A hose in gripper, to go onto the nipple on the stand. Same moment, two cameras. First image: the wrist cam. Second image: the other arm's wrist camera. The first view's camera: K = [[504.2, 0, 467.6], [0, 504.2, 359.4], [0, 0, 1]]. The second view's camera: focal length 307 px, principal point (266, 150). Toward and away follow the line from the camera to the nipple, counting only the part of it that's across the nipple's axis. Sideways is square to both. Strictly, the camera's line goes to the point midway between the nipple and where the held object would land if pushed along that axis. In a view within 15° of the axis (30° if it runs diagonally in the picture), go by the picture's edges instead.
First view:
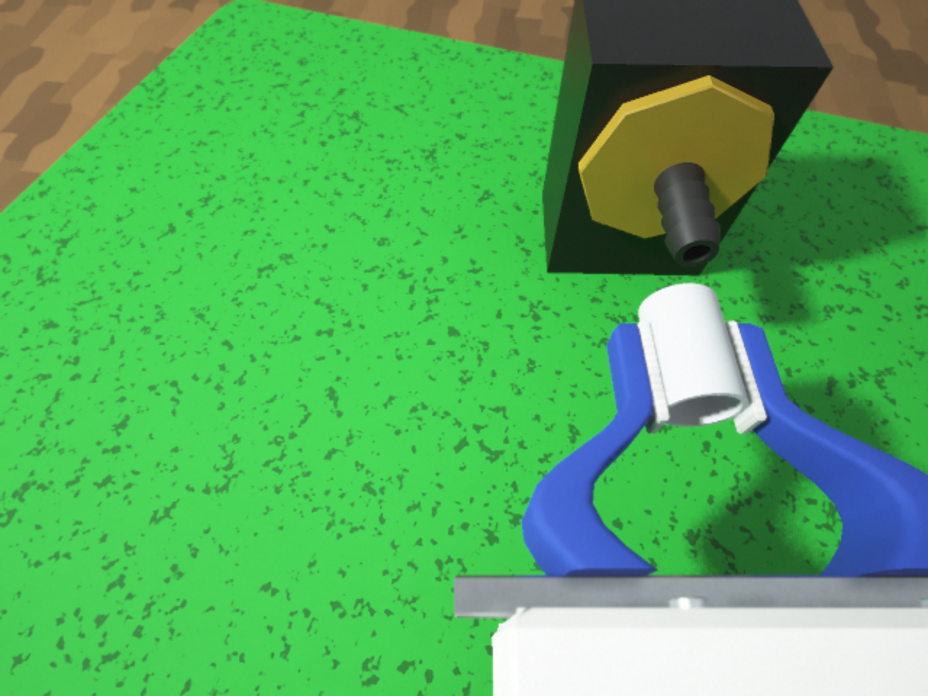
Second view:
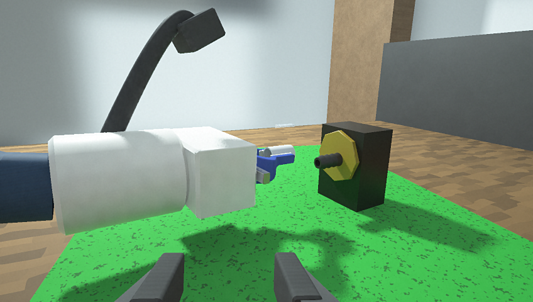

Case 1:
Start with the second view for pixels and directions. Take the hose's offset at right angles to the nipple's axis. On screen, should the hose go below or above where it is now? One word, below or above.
below
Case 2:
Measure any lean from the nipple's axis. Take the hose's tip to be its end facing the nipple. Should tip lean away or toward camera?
toward
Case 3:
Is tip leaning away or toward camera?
away
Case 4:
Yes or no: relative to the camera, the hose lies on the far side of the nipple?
Yes
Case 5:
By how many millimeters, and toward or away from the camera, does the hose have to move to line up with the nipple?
9 mm toward the camera.
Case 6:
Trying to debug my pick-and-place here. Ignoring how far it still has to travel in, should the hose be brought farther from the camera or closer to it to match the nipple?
Closer
